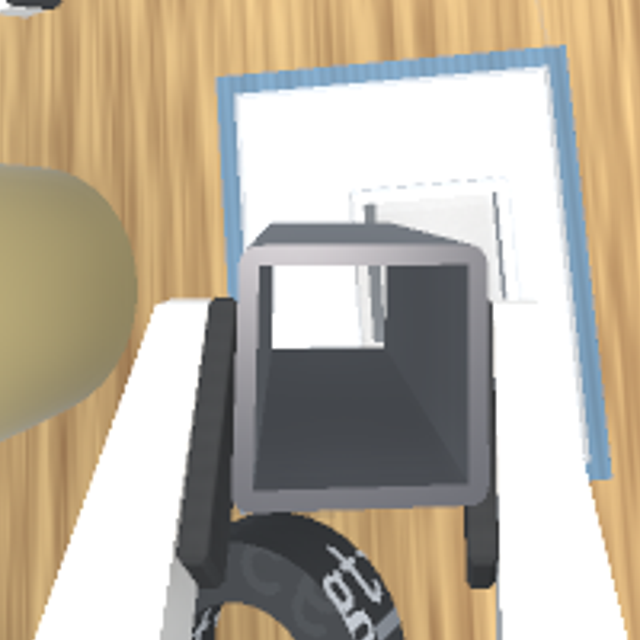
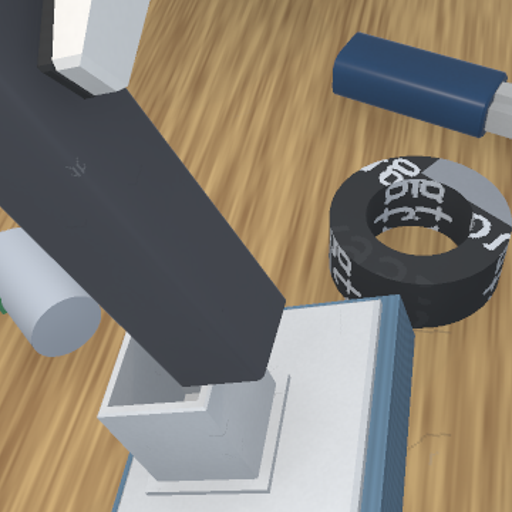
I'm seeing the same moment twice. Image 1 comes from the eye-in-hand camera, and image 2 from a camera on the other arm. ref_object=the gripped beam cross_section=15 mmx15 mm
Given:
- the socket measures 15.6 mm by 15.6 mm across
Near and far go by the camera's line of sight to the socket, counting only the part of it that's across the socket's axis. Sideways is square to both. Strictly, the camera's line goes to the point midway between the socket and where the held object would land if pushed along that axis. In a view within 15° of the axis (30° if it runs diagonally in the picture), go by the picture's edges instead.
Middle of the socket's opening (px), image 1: (436, 266)
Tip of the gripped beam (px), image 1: (329, 289)
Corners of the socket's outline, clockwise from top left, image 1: (363, 204), (496, 191), (510, 330), (373, 343)
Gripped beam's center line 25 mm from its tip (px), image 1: (337, 310)
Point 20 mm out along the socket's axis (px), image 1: (432, 282)
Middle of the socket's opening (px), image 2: (164, 361)
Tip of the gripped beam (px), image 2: (233, 341)
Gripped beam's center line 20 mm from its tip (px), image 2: (157, 255)
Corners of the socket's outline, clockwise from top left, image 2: (134, 326), (219, 317), (197, 400), (107, 406)
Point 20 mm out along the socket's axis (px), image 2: (99, 277)
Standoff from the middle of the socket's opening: 1.6 mm
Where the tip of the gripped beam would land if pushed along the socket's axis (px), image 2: (237, 348)
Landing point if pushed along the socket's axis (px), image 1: (330, 288)
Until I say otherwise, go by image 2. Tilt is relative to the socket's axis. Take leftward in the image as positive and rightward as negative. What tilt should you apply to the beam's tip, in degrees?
6°
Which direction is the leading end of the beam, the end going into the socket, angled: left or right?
right
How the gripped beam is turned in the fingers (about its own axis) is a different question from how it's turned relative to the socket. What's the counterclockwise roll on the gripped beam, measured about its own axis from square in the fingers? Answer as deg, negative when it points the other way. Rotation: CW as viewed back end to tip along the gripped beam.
0
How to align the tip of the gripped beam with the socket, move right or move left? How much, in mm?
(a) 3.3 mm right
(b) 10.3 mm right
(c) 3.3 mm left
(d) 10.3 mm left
d
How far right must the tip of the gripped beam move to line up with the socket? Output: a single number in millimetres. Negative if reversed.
-10.3
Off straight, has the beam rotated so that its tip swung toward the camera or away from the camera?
Toward the camera
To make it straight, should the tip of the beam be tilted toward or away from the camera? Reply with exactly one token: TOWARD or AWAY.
AWAY
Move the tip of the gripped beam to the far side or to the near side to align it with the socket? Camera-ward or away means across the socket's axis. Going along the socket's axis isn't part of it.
Far side
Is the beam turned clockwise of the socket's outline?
Yes.
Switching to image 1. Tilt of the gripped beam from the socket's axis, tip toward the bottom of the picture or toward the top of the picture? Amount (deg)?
Down, 1 degree
